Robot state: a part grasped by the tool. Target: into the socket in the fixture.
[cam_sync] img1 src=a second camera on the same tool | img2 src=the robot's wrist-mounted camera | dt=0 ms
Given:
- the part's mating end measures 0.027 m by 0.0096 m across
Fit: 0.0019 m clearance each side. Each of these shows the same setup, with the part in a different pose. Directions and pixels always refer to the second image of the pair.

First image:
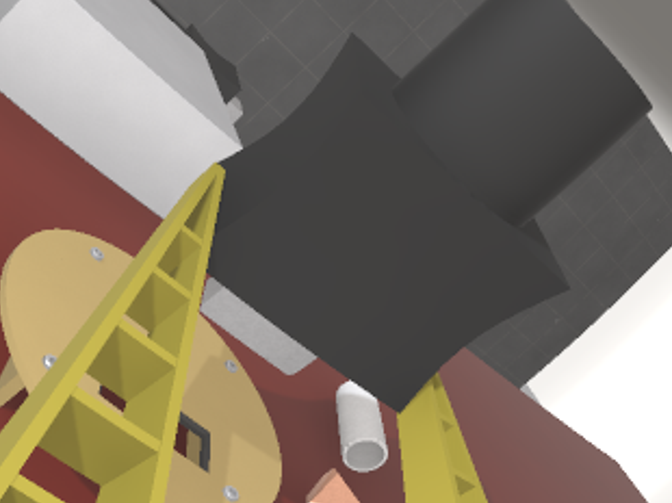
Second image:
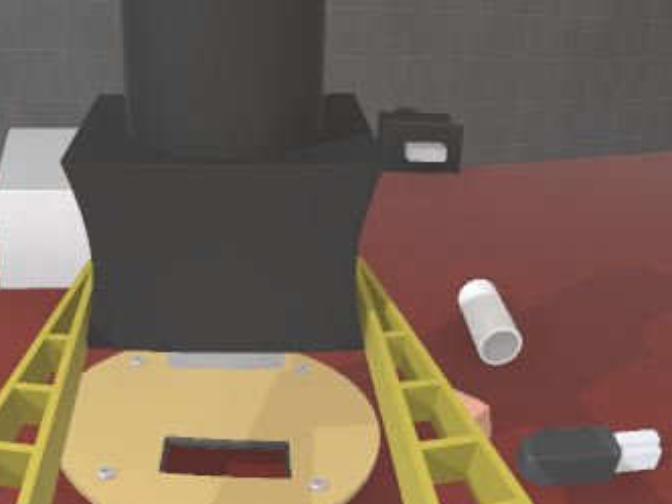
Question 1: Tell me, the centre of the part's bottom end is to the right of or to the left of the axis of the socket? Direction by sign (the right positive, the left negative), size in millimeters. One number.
-1.2

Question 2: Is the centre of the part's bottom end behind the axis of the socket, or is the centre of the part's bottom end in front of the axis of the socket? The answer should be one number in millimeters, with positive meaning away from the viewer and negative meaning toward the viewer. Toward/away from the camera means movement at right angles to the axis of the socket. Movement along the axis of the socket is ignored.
3.7

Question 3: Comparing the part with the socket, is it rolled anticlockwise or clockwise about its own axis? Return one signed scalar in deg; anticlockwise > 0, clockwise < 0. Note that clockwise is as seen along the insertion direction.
1

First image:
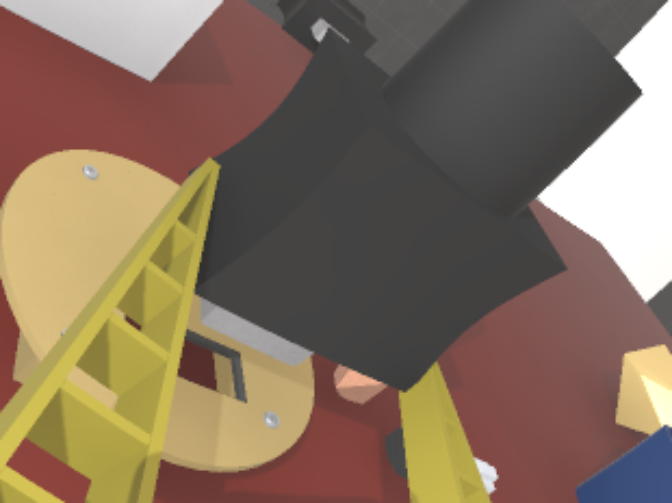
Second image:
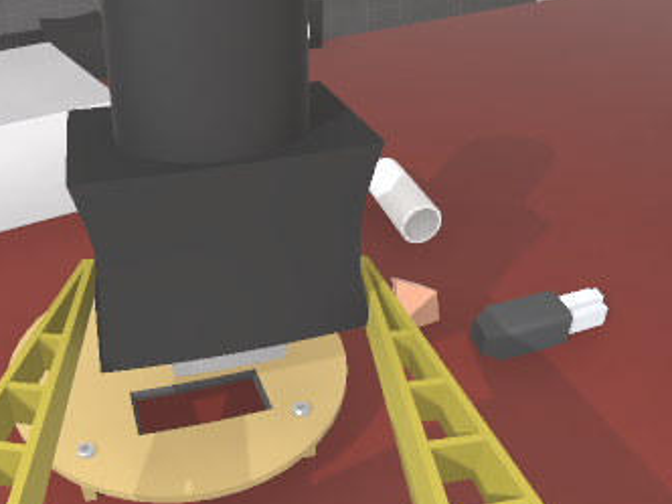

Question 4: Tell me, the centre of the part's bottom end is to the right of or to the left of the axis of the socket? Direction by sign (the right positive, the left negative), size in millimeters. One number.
7.5

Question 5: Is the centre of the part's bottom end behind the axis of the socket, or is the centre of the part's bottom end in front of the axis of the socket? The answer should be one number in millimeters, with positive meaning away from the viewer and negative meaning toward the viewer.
4.1

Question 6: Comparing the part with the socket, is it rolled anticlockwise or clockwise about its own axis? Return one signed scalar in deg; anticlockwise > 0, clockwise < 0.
-2

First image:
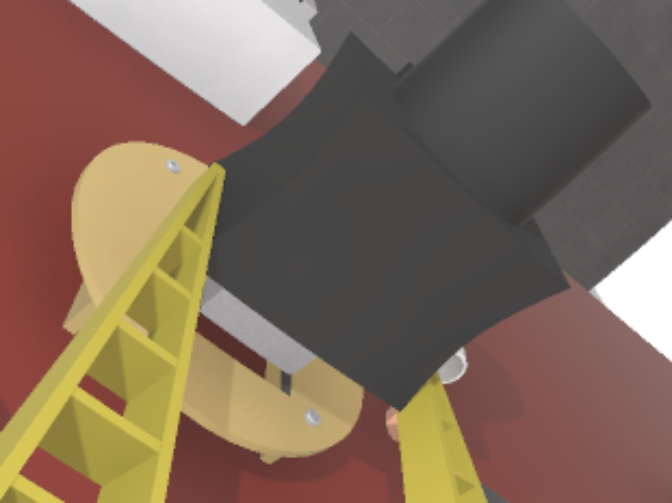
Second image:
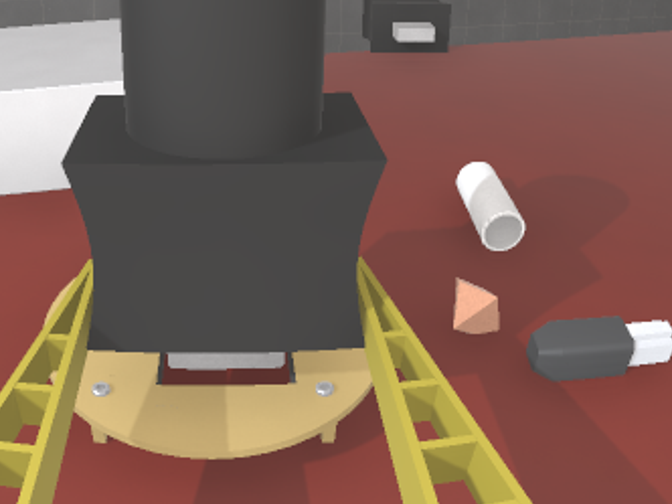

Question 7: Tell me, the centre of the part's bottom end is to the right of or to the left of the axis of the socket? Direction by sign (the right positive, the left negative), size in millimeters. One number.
0.0

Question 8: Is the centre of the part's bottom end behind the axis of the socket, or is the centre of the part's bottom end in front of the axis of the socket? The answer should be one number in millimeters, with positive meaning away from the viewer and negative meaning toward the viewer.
0.0

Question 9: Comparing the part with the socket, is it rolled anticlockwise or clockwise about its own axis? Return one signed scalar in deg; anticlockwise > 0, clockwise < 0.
0

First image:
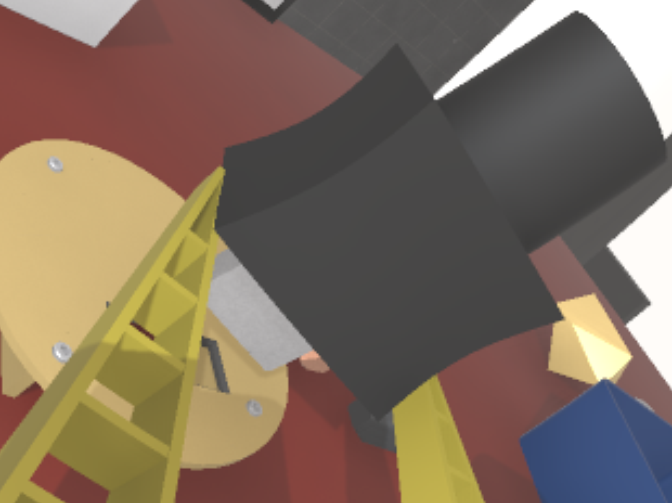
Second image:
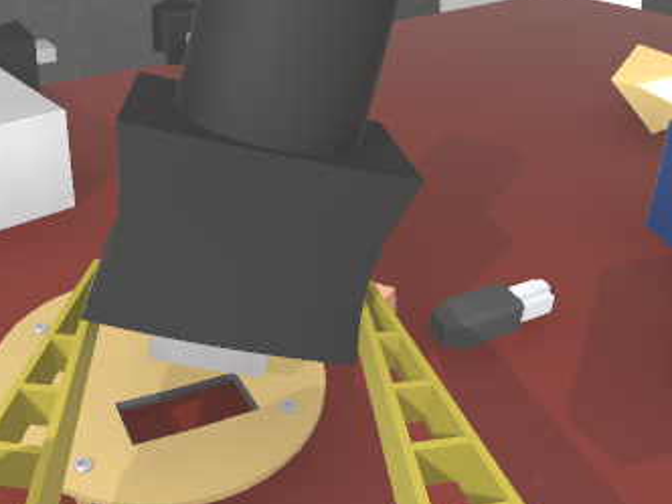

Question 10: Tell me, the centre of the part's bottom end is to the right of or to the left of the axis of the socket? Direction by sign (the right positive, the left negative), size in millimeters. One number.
4.9

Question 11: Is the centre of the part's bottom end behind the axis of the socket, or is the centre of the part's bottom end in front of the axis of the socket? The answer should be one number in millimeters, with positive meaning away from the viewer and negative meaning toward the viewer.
2.5

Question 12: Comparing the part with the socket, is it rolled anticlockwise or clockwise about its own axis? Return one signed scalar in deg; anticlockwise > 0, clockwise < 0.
-23
